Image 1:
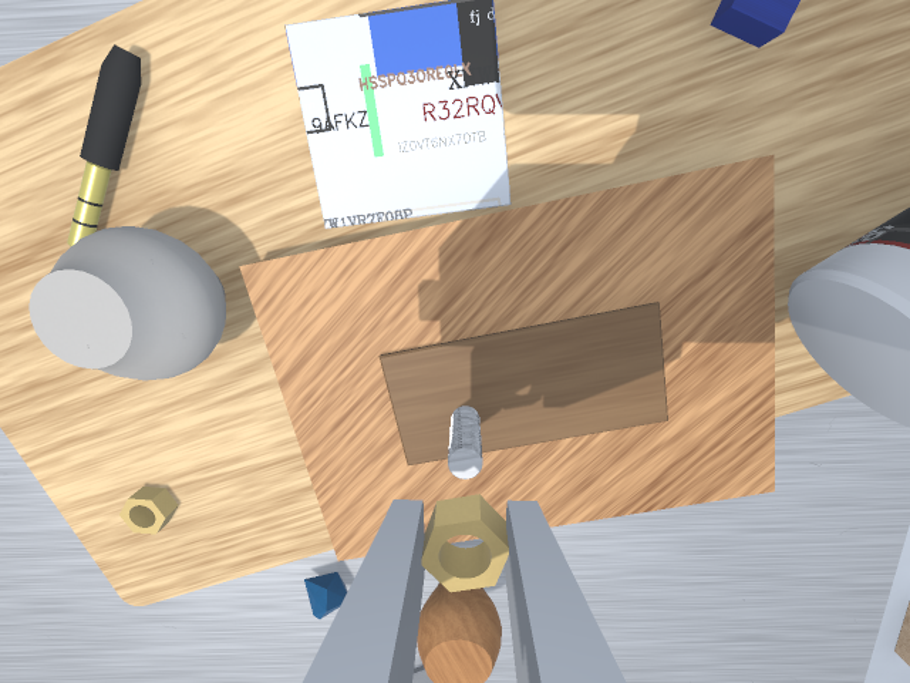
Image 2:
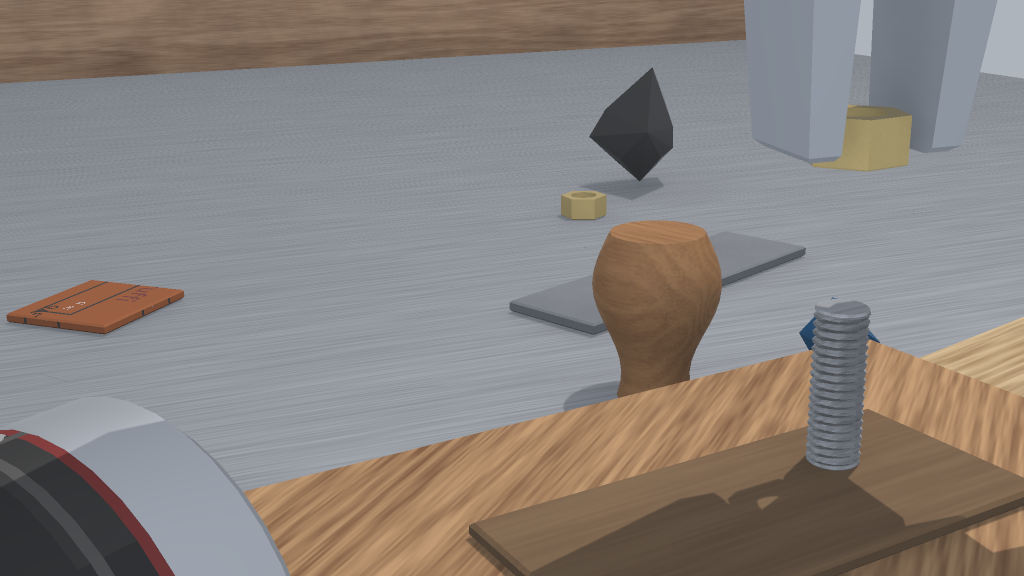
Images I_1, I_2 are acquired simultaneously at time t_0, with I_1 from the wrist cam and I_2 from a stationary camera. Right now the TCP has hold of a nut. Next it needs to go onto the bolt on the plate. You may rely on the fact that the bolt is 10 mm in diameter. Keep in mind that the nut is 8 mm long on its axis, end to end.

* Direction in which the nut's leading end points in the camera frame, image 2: [0.02, 0.96, 0.29]
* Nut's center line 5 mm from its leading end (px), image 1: (465, 544)
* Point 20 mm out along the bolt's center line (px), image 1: (465, 510)
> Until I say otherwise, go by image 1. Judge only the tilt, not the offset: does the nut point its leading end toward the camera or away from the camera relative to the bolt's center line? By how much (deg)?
0.1° toward
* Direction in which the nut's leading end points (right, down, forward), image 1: [0.02, -0.27, 0.96]
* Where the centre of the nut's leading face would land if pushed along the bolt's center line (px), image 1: (465, 464)
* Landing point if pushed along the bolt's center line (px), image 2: (842, 307)
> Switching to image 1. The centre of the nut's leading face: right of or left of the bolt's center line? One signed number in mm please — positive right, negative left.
0.1
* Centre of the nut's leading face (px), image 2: (852, 161)
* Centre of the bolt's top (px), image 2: (842, 306)
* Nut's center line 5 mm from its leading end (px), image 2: (854, 132)
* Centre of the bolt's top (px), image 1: (465, 464)
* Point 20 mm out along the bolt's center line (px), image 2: (849, 196)
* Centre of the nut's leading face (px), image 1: (465, 528)
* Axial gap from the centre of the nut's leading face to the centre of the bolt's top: 26.2 mm
